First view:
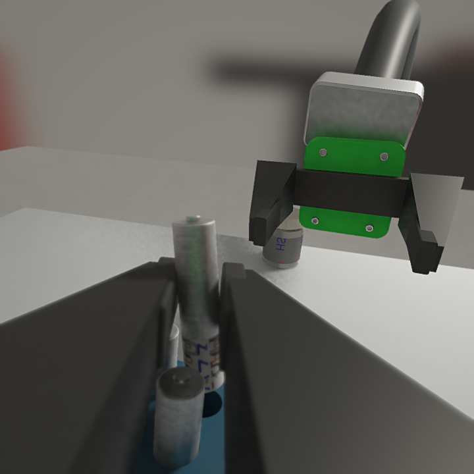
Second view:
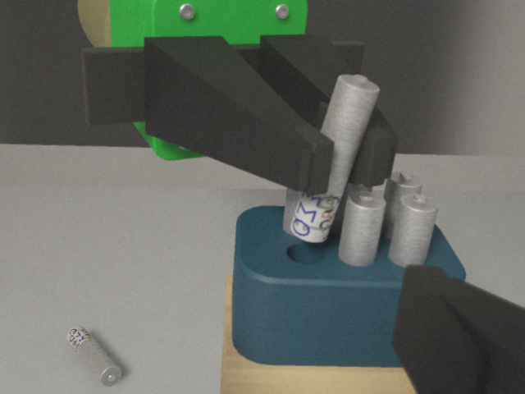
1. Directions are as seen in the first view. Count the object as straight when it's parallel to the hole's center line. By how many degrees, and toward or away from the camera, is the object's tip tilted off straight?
5 degrees, toward the camera.

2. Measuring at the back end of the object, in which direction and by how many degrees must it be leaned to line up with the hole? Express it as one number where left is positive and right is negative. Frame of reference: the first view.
-9°

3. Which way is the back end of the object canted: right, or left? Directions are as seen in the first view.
It's canted left.

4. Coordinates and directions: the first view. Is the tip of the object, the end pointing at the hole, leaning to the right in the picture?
Yes
